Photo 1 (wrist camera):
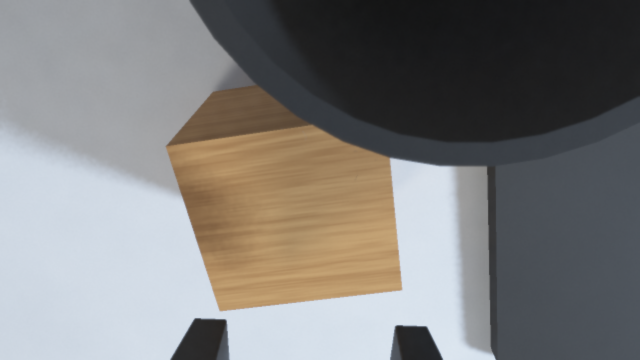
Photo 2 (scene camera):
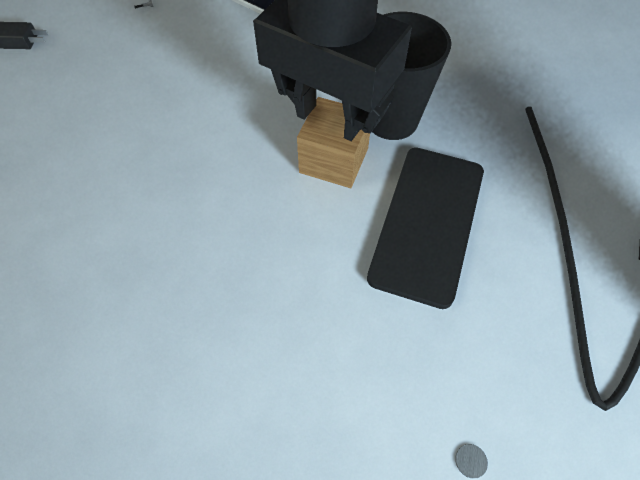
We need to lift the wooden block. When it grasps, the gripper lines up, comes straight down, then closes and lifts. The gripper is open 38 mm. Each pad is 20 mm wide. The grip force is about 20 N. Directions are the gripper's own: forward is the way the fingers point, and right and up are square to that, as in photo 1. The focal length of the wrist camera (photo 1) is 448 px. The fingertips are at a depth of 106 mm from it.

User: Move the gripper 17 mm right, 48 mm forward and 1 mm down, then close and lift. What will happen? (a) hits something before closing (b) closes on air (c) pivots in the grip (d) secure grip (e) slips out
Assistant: a

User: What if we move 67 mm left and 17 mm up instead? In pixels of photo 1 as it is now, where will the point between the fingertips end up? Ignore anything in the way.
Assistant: (4, 288)

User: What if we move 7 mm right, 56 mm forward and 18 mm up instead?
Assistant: (338, 182)

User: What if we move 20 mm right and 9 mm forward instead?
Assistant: (390, 328)
